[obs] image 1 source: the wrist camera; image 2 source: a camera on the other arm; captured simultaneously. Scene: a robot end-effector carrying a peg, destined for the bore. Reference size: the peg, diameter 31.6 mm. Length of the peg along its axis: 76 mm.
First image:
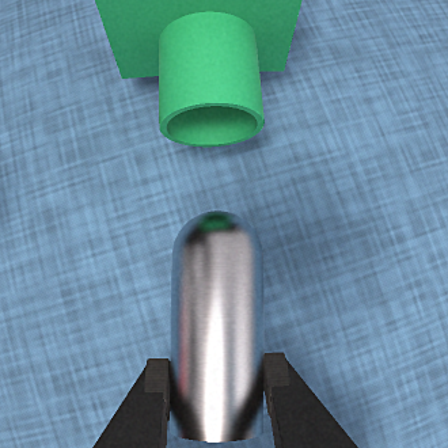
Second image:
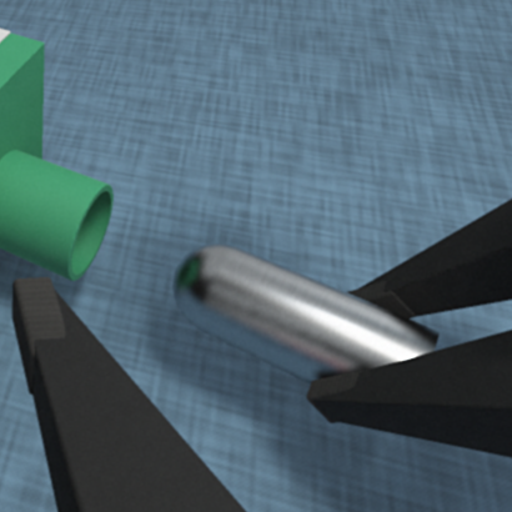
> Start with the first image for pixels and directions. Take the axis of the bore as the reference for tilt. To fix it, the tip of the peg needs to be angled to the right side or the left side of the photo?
It needs to be angled to the left side.
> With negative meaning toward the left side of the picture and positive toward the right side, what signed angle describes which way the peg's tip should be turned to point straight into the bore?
-3°
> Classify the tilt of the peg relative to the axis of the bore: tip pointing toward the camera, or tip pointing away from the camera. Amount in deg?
away, 1°
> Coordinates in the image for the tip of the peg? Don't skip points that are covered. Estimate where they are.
(217, 212)
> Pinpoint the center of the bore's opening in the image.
(212, 127)
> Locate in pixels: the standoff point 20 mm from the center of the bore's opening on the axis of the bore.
(214, 177)
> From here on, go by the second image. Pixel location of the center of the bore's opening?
(91, 232)
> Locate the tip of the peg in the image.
(177, 269)
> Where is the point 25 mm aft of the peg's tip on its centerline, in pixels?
(248, 302)
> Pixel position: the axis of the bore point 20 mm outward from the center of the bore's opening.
(143, 254)
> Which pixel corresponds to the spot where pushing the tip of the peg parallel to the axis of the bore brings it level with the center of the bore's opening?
(92, 234)
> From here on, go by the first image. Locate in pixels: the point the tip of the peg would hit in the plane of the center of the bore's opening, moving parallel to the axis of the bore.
(213, 128)
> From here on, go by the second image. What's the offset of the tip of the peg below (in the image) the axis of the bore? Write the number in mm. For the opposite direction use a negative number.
0.5
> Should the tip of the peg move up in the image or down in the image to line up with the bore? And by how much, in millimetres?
up, 0.5 mm
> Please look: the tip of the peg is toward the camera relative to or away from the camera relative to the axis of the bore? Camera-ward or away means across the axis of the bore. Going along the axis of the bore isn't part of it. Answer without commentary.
away
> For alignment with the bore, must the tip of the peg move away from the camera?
no
